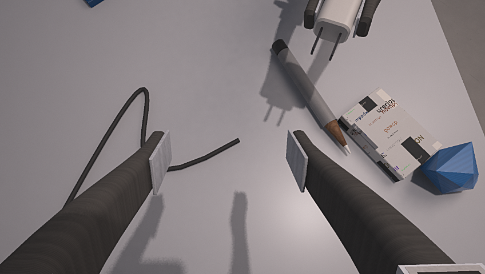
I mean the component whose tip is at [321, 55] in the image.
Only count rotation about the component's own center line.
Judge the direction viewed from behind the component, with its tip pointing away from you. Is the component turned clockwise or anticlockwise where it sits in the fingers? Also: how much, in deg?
8° anticlockwise
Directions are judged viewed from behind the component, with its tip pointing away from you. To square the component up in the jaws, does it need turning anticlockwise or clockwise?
Clockwise
